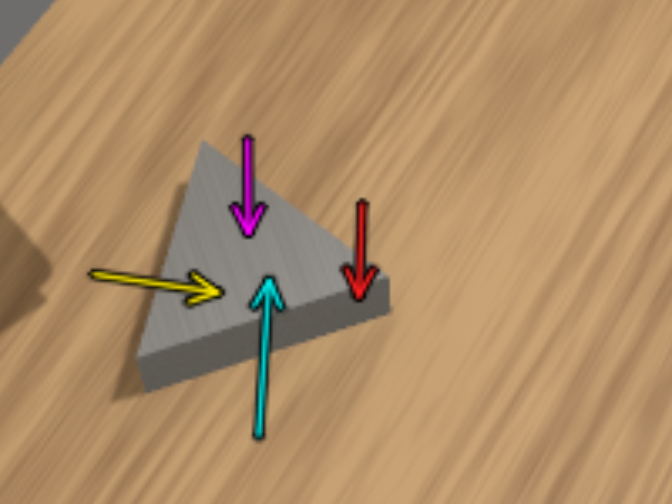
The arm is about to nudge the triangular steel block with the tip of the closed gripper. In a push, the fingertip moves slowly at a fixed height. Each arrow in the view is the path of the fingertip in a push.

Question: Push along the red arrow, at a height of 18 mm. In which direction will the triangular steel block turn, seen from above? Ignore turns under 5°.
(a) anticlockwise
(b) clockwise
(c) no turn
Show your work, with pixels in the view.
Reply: The push goes from (362, 203) to (358, 295).
In the view, it goes mostly down.
The center of mass is at (246, 273). Projected to the push's height, it's at (244, 262).
The push's line passes right of the center of mass.
Pushing down, right of the center of mass, turns it clockwise.
Answer: b
